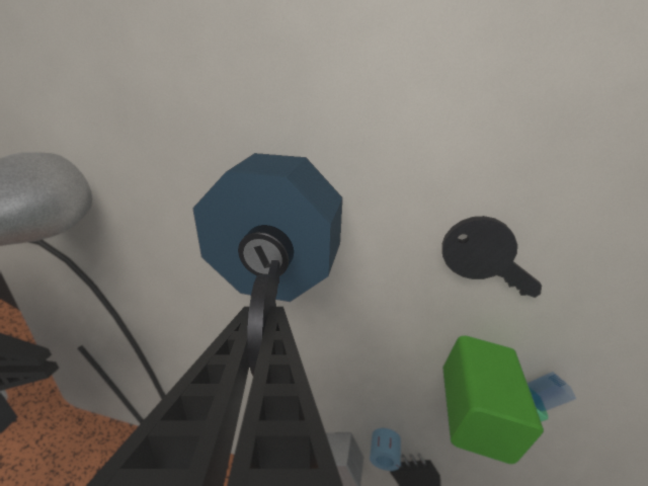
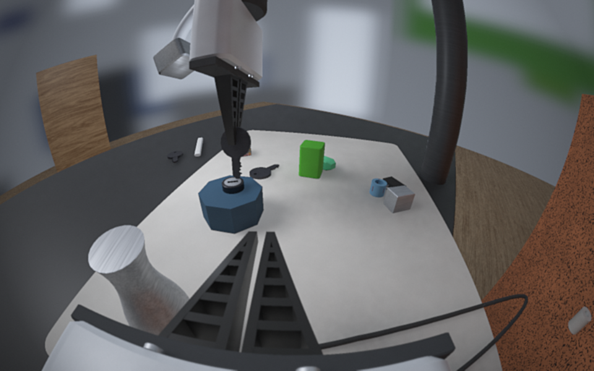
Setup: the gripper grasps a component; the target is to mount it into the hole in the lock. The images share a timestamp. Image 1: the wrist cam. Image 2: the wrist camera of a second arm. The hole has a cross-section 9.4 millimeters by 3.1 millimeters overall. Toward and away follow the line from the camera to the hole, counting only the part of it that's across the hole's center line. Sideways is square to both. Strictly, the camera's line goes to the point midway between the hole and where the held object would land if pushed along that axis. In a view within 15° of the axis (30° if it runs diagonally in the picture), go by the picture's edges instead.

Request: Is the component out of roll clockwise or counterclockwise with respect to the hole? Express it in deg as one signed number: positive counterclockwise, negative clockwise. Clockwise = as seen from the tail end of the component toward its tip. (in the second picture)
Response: -21.2
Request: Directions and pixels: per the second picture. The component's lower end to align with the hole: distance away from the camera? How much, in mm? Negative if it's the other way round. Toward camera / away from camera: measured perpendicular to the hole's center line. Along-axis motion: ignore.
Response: -4
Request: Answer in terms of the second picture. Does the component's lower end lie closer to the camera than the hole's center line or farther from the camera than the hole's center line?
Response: Farther
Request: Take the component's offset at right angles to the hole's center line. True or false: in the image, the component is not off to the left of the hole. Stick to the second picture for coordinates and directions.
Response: True
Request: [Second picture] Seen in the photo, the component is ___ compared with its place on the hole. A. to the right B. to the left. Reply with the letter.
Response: A
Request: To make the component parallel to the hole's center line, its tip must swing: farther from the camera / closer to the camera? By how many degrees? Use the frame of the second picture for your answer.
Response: 13.8° farther
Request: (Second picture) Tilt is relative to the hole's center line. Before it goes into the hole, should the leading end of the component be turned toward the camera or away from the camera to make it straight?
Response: away
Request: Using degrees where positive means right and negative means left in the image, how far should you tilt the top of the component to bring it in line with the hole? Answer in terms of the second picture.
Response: -1.7°
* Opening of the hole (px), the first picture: (262, 257)
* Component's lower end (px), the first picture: (276, 266)
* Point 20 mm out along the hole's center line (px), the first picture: (238, 290)
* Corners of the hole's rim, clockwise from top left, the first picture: (253, 247), (260, 245), (271, 266), (264, 268)
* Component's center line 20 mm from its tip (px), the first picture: (269, 299)
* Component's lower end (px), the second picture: (237, 178)
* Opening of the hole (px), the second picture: (232, 181)
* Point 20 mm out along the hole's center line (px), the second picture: (230, 160)
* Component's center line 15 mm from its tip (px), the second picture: (236, 161)
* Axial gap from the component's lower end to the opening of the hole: 1 mm
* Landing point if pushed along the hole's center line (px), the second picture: (238, 179)
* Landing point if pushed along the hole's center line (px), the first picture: (277, 266)
